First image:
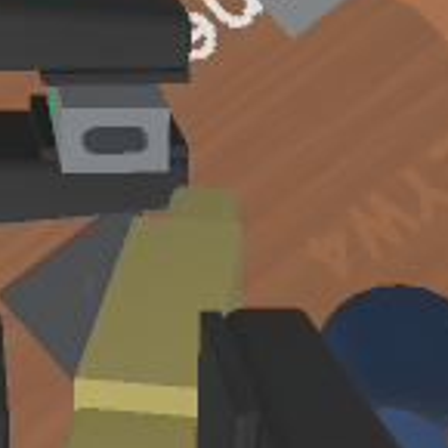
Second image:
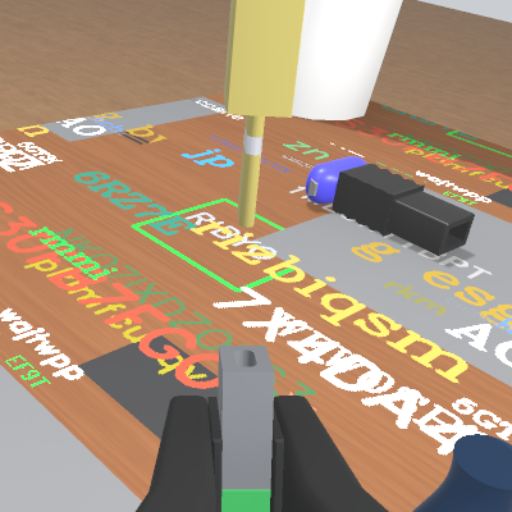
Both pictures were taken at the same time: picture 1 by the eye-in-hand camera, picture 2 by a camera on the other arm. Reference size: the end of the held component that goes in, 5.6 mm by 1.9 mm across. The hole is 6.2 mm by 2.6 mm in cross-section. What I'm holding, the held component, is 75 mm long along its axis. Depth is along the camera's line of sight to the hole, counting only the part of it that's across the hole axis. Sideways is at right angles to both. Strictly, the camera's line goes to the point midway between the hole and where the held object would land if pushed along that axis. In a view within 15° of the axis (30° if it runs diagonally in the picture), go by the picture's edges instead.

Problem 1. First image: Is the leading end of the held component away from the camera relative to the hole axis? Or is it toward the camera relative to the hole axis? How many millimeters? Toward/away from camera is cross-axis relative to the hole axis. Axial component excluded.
away, 2.3 mm
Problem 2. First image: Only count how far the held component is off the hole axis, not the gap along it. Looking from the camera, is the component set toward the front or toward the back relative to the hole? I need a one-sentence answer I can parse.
It is set toward the back.
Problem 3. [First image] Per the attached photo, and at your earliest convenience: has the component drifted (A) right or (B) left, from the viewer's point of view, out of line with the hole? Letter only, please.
A
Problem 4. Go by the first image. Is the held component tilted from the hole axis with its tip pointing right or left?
right
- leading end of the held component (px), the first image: (205, 197)
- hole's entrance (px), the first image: (115, 140)
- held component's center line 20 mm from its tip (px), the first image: (179, 294)
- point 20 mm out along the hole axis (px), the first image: (137, 209)
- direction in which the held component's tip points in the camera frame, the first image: [0.19, -0.25, 0.95]
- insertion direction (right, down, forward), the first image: [-0.04, -0.21, 0.98]
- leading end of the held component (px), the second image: (245, 219)
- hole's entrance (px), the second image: (245, 358)
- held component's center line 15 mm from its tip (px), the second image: (256, 103)
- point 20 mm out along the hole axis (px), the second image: (248, 199)
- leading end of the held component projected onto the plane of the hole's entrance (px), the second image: (242, 342)
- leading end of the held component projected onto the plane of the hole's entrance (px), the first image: (180, 141)
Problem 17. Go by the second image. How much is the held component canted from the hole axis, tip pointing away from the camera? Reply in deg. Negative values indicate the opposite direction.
13
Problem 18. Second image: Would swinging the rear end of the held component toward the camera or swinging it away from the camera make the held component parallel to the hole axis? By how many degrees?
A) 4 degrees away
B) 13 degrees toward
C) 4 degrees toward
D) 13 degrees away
D
